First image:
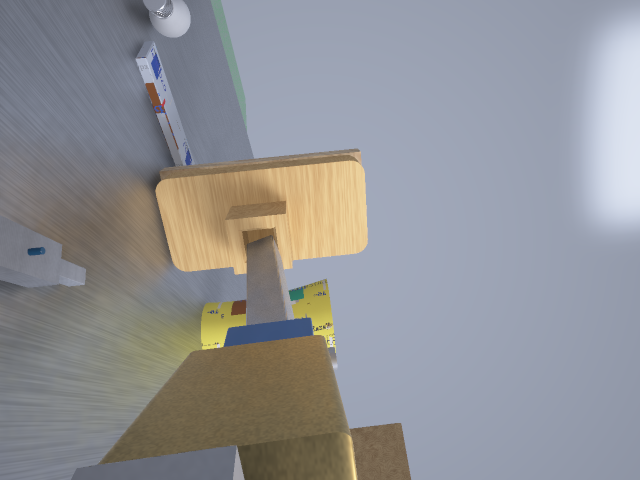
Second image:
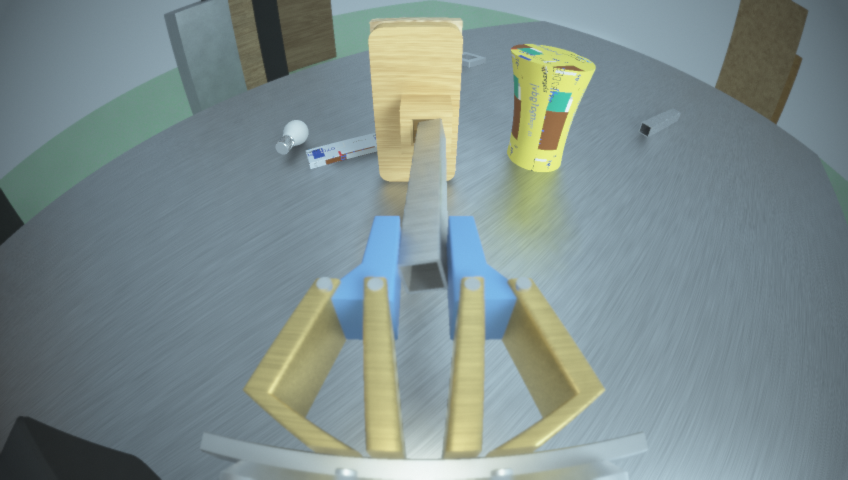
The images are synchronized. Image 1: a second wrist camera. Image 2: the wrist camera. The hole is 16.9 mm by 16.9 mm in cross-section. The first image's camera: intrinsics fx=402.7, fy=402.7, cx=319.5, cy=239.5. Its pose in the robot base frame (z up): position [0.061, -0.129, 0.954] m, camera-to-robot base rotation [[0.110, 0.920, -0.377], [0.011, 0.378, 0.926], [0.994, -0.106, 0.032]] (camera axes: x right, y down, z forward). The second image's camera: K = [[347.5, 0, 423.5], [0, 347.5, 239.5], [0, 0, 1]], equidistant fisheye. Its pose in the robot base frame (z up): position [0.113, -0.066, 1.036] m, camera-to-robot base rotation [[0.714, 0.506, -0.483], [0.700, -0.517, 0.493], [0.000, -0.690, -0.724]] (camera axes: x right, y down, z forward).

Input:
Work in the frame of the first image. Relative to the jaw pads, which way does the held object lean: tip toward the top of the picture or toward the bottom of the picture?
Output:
down
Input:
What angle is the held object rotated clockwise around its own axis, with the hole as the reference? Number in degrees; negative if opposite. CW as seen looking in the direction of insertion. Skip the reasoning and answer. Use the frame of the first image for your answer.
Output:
-13
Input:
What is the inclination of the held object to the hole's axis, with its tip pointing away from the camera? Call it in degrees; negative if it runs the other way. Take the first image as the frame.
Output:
+4
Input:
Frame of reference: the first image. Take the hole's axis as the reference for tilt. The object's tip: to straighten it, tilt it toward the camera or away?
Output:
Toward, by 4°.
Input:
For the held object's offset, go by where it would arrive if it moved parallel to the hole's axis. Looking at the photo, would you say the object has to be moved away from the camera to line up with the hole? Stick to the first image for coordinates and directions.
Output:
No
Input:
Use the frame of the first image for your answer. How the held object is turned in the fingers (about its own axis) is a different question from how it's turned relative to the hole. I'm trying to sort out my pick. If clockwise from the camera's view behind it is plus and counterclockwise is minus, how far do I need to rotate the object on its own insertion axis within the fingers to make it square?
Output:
13°
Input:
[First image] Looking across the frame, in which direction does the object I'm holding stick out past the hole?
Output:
To the right.
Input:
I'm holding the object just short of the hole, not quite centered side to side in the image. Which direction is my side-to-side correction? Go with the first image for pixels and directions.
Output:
Leftward.
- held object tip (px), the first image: [264, 251]
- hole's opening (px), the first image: [259, 245]
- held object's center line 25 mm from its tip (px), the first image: [266, 269]
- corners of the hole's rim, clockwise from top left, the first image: [241, 232], [273, 228], [277, 257], [246, 260]
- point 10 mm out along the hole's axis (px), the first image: [258, 252]
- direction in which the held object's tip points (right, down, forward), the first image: [-0.17, -0.32, 0.93]
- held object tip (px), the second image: [432, 130]
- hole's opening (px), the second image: [426, 132]
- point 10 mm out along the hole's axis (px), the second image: [426, 140]
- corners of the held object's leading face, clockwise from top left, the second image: [417, 122], [441, 117], [446, 139], [423, 143]
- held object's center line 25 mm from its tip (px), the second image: [430, 147]
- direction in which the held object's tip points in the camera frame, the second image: [0.04, -0.65, 0.76]
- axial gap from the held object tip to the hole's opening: 0.0011 m
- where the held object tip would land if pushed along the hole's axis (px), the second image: [431, 130]
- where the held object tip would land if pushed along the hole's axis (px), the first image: [264, 250]
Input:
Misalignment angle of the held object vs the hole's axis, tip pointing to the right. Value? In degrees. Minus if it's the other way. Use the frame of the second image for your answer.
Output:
+2
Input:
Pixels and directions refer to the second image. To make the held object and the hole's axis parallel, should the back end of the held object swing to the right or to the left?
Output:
right
